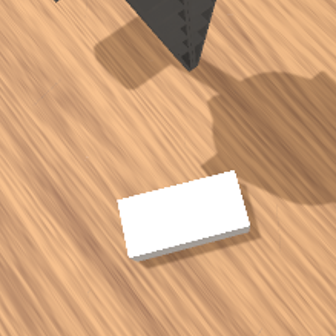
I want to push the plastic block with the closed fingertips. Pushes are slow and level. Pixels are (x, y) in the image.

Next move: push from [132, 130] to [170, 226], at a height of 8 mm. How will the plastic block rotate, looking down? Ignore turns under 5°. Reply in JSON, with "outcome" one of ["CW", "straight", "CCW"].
{"outcome": "CCW"}
